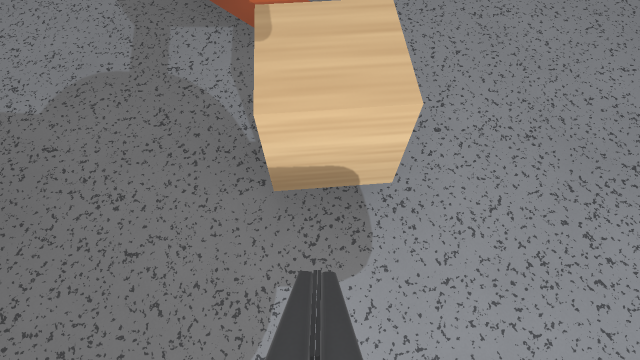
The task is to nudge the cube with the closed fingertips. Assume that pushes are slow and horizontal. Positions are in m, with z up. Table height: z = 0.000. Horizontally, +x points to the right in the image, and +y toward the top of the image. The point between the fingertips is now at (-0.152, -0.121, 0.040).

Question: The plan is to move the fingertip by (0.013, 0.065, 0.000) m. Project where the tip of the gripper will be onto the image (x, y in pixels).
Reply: (353, 98)

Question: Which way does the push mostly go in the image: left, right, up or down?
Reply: up

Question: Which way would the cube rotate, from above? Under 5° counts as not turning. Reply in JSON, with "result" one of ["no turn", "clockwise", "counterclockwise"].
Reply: {"result": "counterclockwise"}

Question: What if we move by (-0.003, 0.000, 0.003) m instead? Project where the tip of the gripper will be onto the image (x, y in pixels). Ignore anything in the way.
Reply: (307, 280)

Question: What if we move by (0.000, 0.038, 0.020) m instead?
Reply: (317, 125)

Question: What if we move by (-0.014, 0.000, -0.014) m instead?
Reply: (274, 291)

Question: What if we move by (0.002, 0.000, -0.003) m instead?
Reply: (324, 283)

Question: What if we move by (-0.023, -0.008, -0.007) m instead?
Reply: (235, 316)

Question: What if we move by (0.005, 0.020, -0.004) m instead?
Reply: (334, 218)

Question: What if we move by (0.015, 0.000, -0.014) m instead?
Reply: (366, 290)
